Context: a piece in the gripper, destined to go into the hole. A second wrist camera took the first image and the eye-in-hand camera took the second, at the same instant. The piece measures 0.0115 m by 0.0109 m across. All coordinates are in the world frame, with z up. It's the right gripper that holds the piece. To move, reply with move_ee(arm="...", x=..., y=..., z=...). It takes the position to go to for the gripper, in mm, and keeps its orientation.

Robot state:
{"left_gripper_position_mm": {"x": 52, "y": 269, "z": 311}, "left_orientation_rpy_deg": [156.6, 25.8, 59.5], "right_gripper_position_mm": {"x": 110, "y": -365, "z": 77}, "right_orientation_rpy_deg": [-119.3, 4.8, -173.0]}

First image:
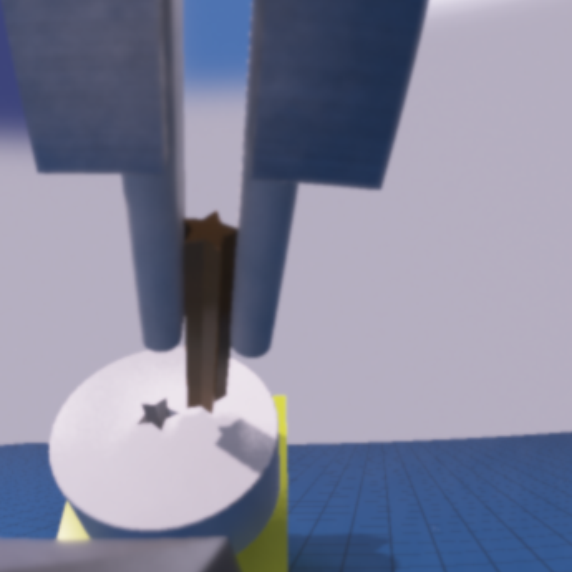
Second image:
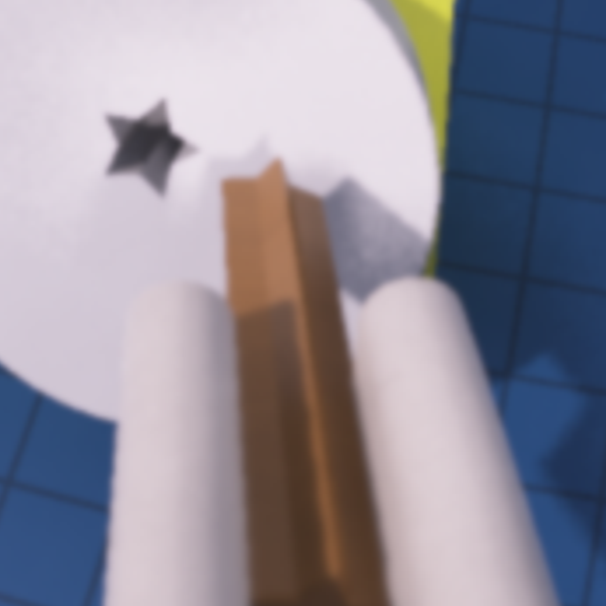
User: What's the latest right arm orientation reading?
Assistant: [-119.3, 4.8, -173.0]
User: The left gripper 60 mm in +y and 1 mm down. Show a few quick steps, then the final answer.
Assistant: Now at {"x": 52, "y": 269, "z": 311}
Move by {"x": 0, "y": 60, "z": -1}
x: 52 + 0 = 52
y: 269 + 60 = 329
z: 311 - 1 = 310
Answer: move_ee(arm="left", x=52, y=329, z=310)
